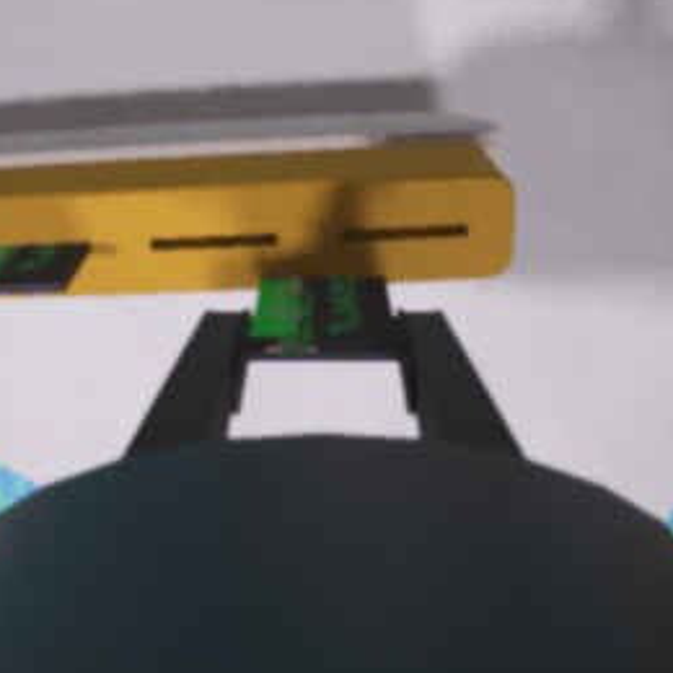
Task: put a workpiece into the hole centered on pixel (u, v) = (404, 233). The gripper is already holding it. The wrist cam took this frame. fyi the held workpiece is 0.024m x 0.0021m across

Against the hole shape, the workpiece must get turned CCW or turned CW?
CCW
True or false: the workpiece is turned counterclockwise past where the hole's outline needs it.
False
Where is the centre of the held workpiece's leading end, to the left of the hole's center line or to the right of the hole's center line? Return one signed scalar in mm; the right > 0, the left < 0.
-17.0
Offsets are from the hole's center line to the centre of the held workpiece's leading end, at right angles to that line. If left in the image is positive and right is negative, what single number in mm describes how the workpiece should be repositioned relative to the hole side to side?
-17.0 mm
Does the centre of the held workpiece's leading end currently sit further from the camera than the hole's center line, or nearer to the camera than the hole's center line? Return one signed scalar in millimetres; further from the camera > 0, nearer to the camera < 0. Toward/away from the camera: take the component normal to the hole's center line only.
6.2
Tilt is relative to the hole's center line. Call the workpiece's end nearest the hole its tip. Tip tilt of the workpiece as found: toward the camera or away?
As found, the tip is tilted 2° away from the camera.
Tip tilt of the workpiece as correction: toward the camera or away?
As correction, the tip should be tilted 2° toward the camera.
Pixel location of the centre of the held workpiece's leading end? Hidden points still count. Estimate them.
(323, 281)
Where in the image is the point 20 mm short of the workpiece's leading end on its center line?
(323, 324)
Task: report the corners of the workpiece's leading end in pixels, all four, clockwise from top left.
(260, 275), (385, 275), (385, 285), (260, 286)
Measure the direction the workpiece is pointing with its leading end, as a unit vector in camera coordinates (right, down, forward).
[0.00, -0.29, 0.96]
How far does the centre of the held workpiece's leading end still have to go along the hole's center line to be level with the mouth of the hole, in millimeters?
0.5 mm
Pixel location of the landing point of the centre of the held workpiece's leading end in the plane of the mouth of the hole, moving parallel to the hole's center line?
(323, 280)
